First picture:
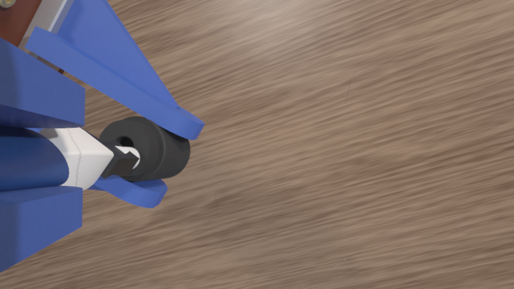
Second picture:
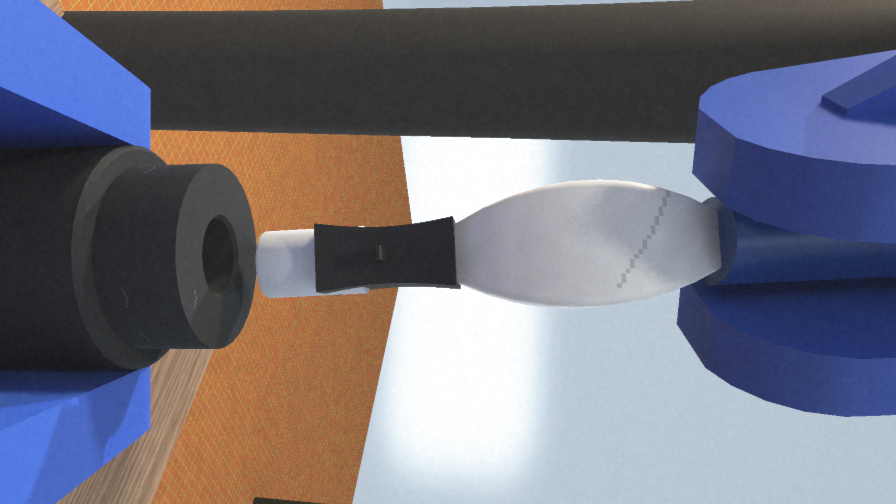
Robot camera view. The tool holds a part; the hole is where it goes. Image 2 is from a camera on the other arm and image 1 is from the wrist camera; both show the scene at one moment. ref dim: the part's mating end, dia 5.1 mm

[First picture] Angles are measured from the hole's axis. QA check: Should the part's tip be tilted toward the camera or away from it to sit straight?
The tip should be tilted 4° toward the camera.
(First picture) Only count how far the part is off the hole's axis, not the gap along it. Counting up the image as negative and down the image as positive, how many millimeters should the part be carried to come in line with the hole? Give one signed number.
-2.3 mm
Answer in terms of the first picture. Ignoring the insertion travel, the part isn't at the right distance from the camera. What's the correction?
Move it farther from the camera.
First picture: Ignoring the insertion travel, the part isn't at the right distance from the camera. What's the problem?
It's too close to the camera.
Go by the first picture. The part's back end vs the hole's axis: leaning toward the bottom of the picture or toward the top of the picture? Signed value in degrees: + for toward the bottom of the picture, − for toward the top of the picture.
0
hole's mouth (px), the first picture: (122, 147)
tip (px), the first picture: (129, 158)
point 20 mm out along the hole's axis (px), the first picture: (69, 144)
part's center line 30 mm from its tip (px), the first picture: (49, 156)
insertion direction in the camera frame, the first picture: [0.20, 0.03, 0.98]
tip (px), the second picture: (266, 264)
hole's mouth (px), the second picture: (221, 256)
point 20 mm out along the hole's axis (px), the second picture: (499, 252)
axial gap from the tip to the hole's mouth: 1.9 mm
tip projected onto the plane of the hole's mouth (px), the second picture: (241, 265)
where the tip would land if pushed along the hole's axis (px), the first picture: (133, 158)
